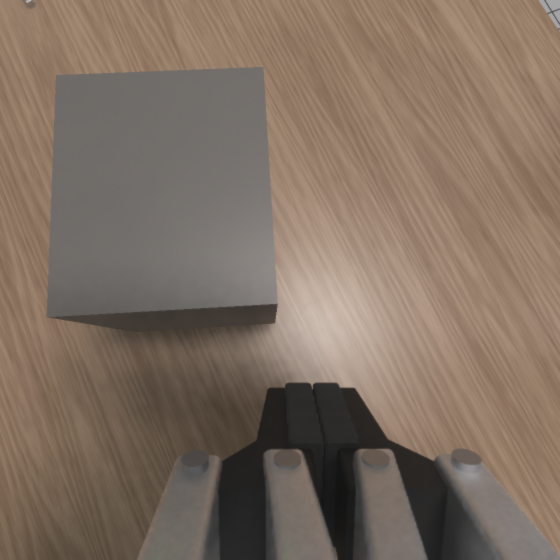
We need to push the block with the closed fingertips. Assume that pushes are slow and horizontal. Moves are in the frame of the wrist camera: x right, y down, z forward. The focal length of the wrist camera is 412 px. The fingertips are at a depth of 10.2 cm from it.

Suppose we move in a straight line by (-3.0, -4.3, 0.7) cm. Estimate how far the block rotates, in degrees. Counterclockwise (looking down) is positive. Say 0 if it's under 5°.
0
